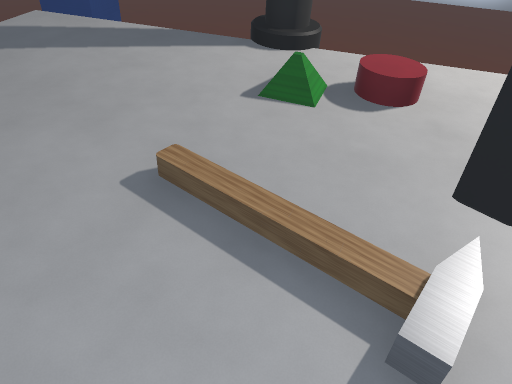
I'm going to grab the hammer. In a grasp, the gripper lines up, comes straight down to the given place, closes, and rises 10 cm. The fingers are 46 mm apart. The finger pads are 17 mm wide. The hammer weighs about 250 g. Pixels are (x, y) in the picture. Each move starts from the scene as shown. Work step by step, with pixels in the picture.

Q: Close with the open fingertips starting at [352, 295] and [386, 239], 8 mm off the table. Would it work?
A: Way in: clear.
The fingers overlap it by 8 mm from their tips.
Width at the pads: 20 mm
Once gripped, the pads press on it head-on.
Weight: about 250 g
Center of mass: [416, 296], 24 mm horizontally from the middle of where it's gripped
The pads can hold that.
Answer: Yes

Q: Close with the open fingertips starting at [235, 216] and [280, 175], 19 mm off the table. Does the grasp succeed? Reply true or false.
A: Way in: clear.
Between the pads: nothing. They close 3 mm short of it.
Answer: false

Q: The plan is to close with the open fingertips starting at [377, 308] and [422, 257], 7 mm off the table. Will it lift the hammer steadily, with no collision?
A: Way in: clear.
The fingers overlap it by 9 mm from their tips.
Width at the pads: 19 mm
Once gripped, the pads press on it head-on.
Weight: about 250 g
Center of mass: [416, 296], 10 mm horizontally from the middle of where it's gripped
The pads can hold that.
Answer: Yes.

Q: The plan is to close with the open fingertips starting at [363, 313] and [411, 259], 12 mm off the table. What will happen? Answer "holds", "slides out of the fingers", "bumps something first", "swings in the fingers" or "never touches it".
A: Way in: clear.
The fingers overlap it by 4 mm from their tips.
Width at the pads: 20 mm
Once gripped, the pads press on it head-on.
Weight: about 250 g
Center of mass: [416, 296], 12 mm horizontally from the middle of where it's gripped
The pads can hold that.
Answer: holds

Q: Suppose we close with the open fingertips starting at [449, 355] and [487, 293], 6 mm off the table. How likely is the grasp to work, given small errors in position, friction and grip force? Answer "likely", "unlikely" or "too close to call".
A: Way in: a finger hits the hammer at [463, 338].
Answer: unlikely

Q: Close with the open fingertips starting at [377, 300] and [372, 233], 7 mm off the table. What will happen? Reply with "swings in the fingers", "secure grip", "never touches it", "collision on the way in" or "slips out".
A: Way in: clear.
The fingers overlap it by 9 mm from their tips.
Width at the pads: 30 mm
Once gripped, the pads press on it head-on.
Weight: about 250 g
Center of mass: [416, 296], 20 mm horizontally from the middle of where it's gripped
The pads can hold that.
Answer: secure grip
